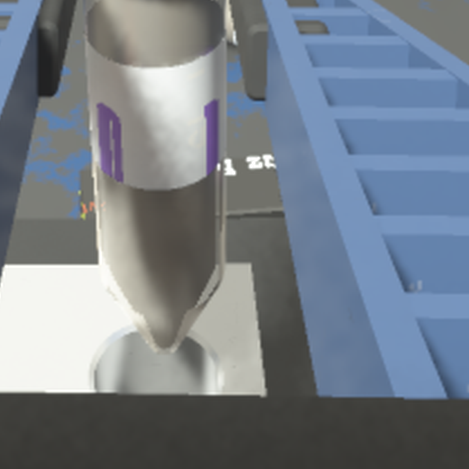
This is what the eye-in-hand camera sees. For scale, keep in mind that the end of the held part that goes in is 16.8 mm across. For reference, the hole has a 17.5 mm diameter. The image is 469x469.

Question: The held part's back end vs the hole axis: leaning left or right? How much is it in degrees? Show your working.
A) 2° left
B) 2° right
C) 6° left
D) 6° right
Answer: Tip at (164, 341)
50 mm back along its center line: (156, 53)
If it were straight, that would be at (170, 49)
The difference has a component of 14.4 px left
At about 8.35 px/mm, that's 14.4 / 8.35 = 1.7 mm
Its back end leans asin(1.7 / 50) = 2° that way, so its tip points right
Answer: A
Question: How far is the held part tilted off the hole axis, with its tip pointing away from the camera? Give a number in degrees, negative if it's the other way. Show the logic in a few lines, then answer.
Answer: Tip at (164, 341)
50 mm back along its center line: (156, 53)
If it were straight, that would be at (170, 49)
The difference has a component of 4.1 px toward the camera
At about 5.11 px/mm, that's 4.1 / 5.11 = 0.8 mm
Its back end leans asin(0.8 / 50) = 1° that way, so its tip points away from the camera
Answer: 1
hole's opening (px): (155, 375)
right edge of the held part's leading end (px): (179, 341)
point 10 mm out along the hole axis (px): (156, 324)
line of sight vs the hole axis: 39°
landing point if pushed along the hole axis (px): (163, 373)
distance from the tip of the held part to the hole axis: 1.1 mm
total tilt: 2°
